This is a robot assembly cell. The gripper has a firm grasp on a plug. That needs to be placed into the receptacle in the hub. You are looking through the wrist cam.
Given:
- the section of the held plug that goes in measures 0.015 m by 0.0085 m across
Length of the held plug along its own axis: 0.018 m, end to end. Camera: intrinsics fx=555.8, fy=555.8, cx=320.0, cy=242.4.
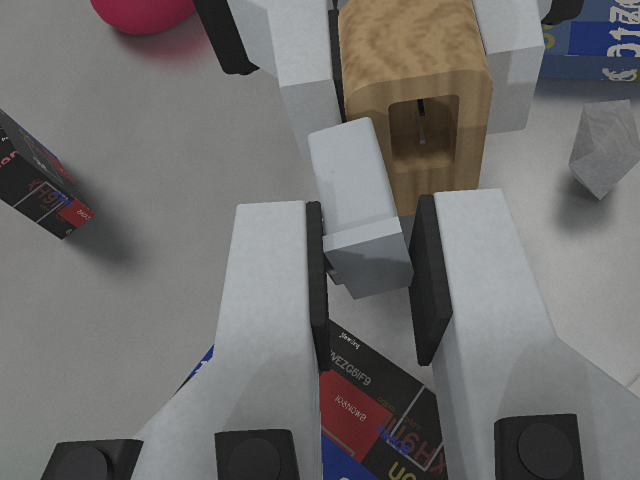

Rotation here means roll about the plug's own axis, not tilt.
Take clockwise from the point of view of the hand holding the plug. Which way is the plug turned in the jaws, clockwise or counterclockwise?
counterclockwise

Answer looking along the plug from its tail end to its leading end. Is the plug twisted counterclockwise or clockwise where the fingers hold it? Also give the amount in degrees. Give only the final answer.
12° counterclockwise

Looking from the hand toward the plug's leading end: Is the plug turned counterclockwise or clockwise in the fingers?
counterclockwise

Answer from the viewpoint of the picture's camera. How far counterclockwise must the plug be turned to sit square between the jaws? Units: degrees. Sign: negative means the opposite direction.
-12
